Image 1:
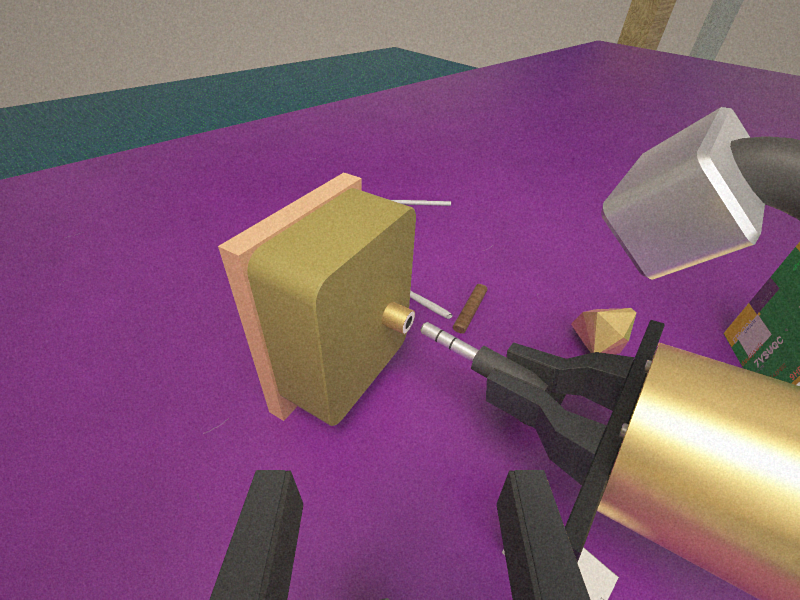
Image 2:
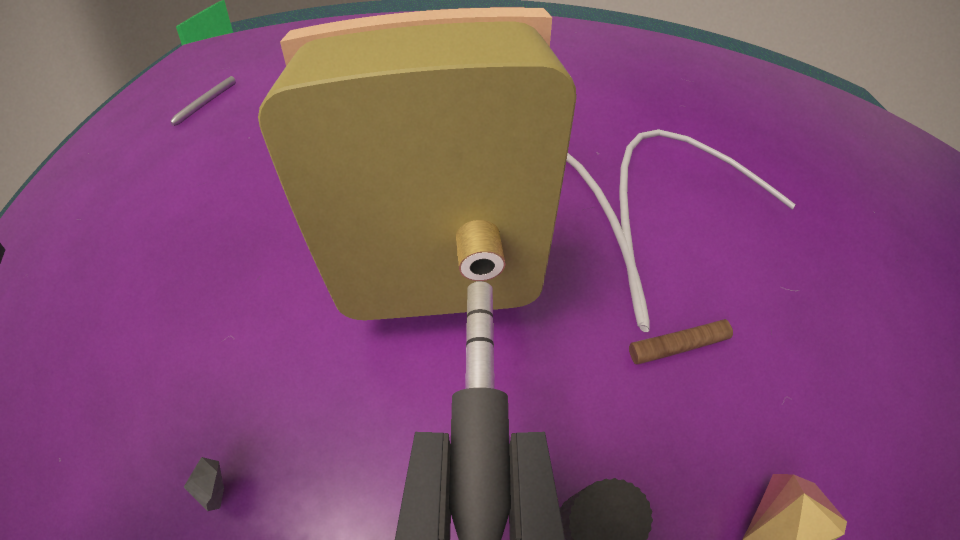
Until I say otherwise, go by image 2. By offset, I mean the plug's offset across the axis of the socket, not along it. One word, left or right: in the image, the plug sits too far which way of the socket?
left

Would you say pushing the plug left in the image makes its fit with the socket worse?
Yes

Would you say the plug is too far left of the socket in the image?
Yes

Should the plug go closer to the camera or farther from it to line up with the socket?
Farther

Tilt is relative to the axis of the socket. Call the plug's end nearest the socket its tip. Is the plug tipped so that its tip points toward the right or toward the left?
Its tip points toward the right.

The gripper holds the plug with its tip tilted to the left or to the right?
The tip is tilted to the right.

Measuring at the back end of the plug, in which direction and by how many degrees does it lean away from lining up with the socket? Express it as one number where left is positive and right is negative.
+6°
